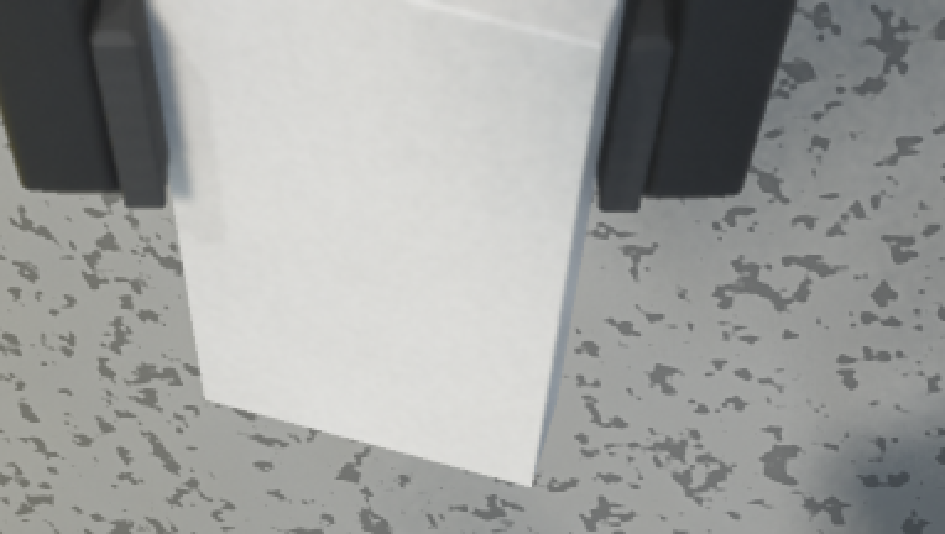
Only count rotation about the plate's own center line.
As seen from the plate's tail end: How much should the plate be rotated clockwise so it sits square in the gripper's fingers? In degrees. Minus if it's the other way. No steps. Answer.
-17

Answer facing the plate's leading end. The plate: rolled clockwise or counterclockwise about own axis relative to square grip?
Counterclockwise
